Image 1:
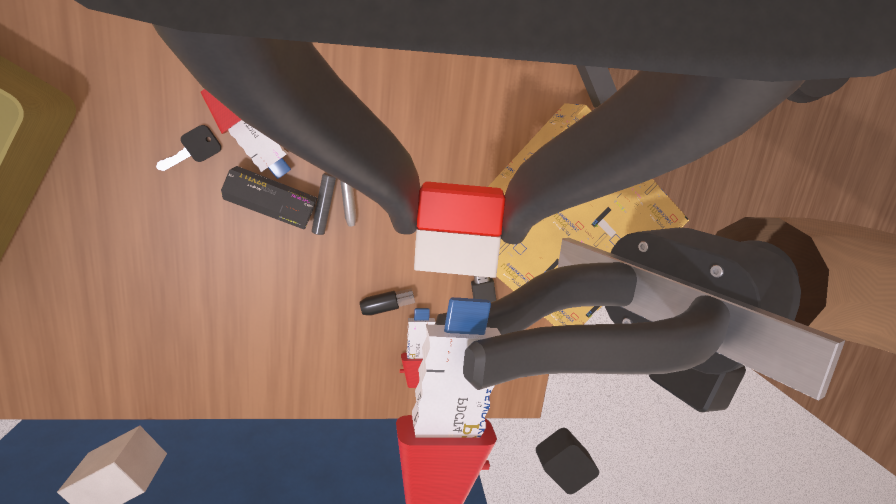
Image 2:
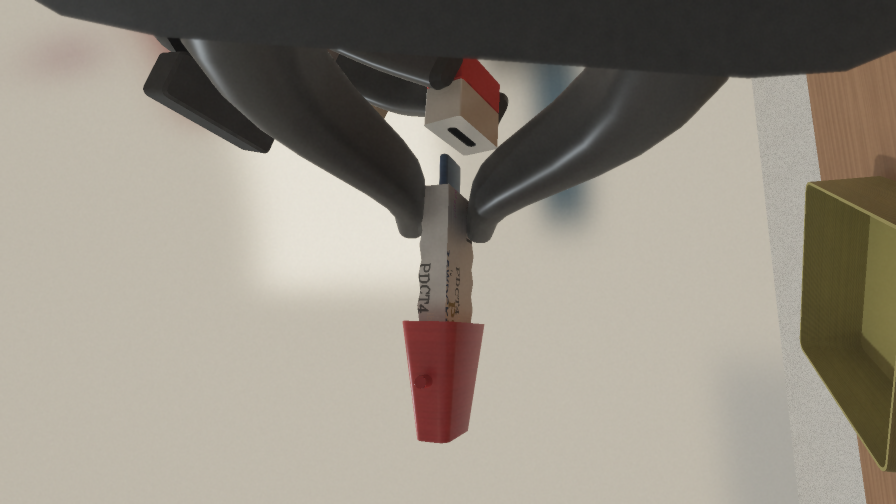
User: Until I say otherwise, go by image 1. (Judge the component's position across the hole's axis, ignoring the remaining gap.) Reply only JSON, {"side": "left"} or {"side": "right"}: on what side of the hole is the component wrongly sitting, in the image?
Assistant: {"side": "right"}

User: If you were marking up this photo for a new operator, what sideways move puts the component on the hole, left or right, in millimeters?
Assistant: Left, 5.6 mm

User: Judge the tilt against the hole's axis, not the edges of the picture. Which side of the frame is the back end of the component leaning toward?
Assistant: Left
